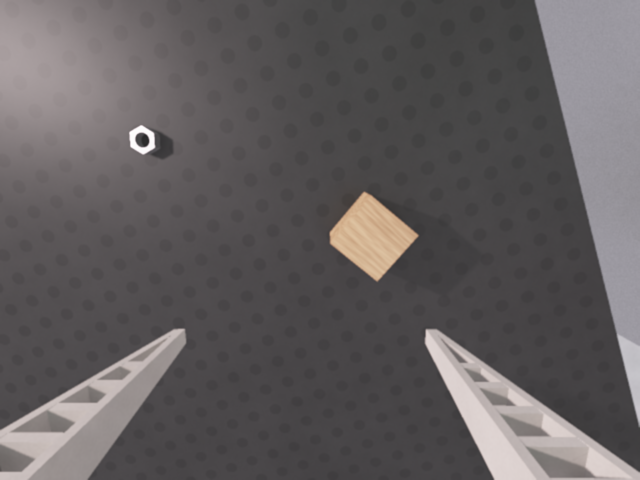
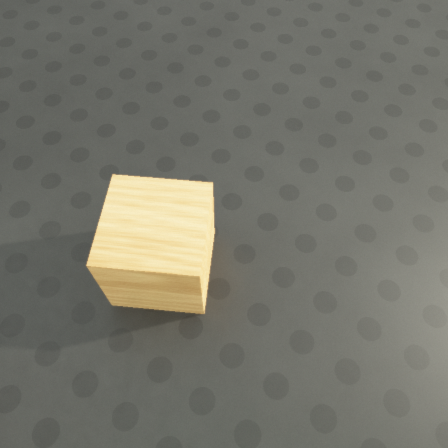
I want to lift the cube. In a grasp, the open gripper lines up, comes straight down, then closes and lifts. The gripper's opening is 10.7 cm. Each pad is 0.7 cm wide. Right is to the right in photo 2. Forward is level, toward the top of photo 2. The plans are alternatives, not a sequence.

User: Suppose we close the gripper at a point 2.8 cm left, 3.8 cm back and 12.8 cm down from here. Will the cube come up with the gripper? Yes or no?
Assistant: Yes

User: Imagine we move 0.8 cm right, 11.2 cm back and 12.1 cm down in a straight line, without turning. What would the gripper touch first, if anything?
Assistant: Nothing

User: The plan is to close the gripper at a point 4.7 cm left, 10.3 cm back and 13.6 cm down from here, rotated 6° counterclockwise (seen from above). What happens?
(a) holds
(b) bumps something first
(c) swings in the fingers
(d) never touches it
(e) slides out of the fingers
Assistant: b

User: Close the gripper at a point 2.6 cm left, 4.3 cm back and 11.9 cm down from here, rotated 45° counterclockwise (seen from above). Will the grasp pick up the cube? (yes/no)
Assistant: yes

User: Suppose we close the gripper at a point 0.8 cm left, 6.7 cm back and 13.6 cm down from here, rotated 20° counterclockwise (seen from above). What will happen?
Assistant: It slips out as the fingers close.

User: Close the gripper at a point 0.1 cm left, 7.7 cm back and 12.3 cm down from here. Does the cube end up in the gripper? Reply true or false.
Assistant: false

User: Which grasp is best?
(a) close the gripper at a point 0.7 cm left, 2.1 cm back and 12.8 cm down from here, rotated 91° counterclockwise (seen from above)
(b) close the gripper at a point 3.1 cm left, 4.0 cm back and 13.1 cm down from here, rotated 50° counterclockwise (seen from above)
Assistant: (b)

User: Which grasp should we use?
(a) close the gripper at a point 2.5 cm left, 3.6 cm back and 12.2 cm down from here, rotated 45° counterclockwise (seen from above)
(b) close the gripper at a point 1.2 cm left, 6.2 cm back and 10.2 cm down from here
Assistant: (a)

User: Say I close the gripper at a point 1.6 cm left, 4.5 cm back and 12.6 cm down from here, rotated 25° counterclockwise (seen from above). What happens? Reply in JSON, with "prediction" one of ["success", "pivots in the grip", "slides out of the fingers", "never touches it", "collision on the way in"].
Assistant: {"prediction": "success"}

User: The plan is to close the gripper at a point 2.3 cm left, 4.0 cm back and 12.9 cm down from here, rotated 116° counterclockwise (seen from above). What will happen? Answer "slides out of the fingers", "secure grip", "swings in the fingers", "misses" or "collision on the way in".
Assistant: secure grip

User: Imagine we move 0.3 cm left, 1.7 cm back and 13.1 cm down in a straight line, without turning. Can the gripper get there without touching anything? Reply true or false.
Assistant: false
